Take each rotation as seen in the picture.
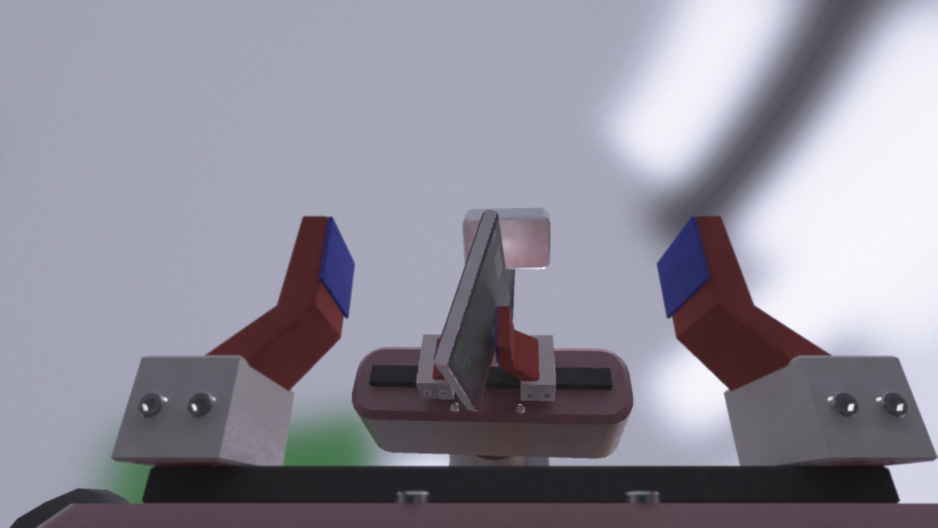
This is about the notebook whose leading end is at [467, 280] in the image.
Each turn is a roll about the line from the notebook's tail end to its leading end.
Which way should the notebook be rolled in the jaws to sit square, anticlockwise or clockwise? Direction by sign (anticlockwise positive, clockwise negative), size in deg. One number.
15
